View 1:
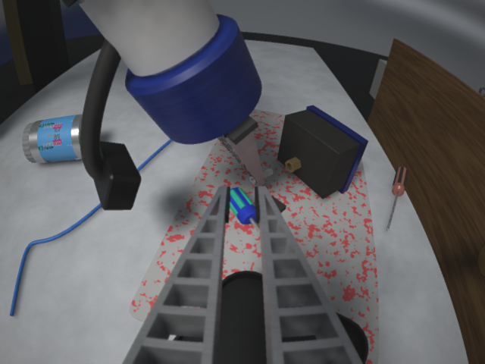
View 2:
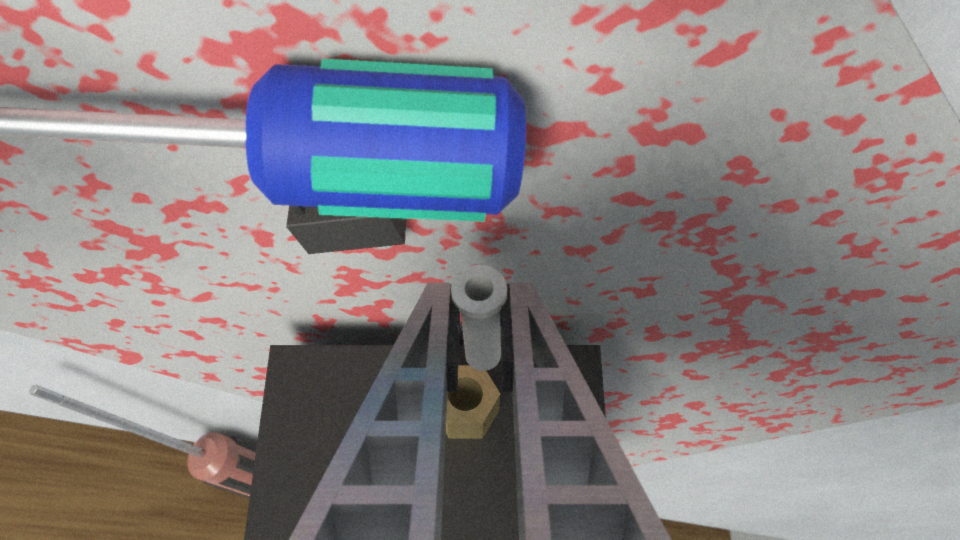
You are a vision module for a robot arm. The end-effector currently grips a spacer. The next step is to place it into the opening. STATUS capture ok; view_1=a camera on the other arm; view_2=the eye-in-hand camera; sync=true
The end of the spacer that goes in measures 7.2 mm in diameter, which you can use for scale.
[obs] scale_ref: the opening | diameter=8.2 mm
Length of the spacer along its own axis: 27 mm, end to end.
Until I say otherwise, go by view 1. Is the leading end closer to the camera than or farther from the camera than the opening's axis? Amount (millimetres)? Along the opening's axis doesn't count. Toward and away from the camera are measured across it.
2 mm farther
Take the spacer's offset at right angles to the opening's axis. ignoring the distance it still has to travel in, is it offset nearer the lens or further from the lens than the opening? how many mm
further from the lens, 2 mm
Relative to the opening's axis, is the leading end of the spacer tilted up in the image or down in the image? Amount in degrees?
3° up
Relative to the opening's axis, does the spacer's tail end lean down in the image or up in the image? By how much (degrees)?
3° down
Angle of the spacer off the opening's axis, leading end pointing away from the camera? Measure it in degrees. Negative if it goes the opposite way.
-1
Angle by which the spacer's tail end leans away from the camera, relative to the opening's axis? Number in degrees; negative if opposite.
1
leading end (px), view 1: [271, 171]
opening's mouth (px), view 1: [289, 166]
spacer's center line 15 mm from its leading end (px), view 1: [261, 176]
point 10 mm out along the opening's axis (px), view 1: [283, 169]
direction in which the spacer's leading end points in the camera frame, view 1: [0.81, -0.40, 0.43]
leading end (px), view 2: [483, 354]
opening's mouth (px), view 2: [465, 393]
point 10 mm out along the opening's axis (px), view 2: [464, 378]
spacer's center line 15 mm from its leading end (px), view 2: [480, 320]
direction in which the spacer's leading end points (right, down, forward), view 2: [0.03, 0.52, 0.85]
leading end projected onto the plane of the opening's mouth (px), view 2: [482, 394]
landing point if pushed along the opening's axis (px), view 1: [287, 164]
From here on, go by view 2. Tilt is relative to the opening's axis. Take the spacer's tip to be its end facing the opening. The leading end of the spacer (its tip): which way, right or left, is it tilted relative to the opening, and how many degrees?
Right, 2°
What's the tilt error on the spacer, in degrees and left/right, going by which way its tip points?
2° right
